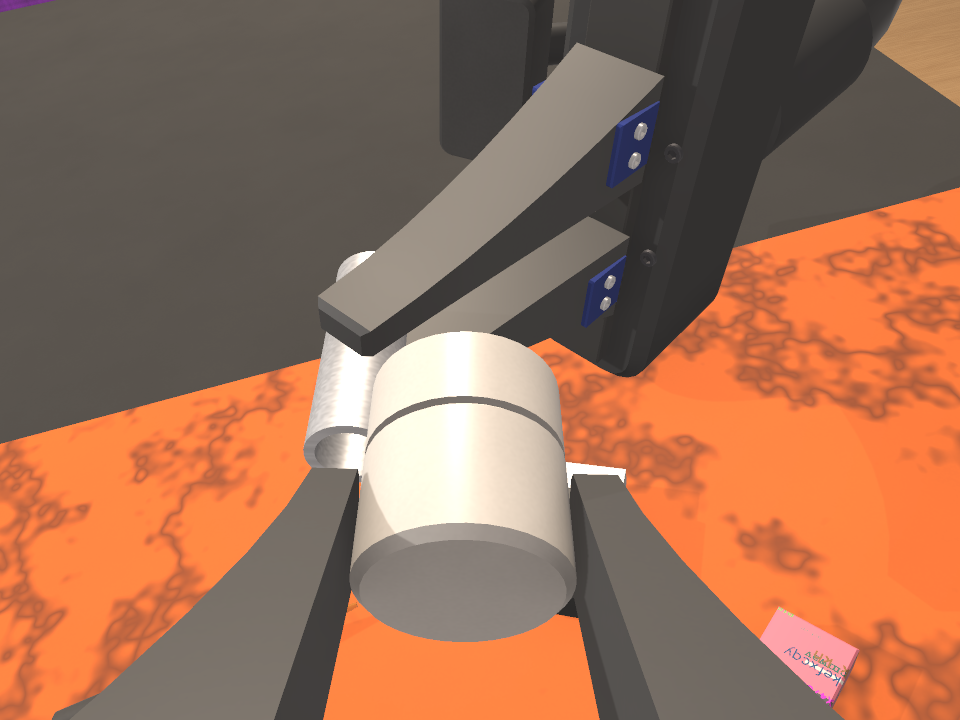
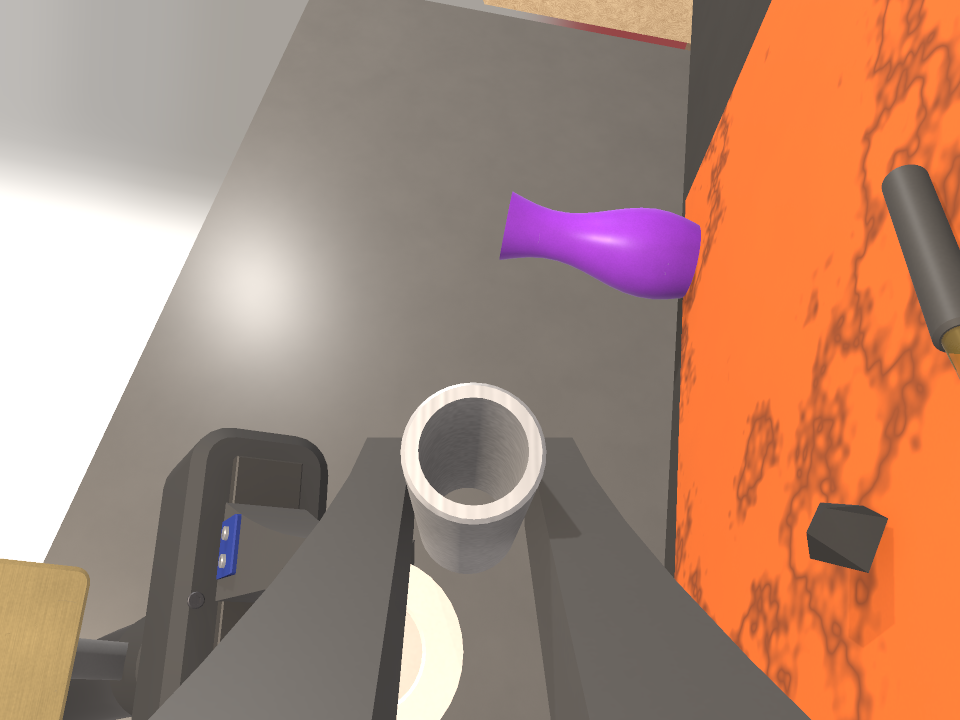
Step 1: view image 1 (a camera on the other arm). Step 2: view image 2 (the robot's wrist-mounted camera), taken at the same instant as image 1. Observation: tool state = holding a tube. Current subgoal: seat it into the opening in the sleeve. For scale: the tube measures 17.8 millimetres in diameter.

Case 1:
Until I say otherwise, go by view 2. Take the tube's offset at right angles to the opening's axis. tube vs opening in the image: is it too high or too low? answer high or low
high

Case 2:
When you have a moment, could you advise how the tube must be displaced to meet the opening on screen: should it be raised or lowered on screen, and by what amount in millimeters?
Lowered, 22.1 mm

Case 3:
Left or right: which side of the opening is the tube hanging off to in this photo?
right

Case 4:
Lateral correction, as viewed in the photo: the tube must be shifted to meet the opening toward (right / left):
Left

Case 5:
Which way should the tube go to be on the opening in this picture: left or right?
left
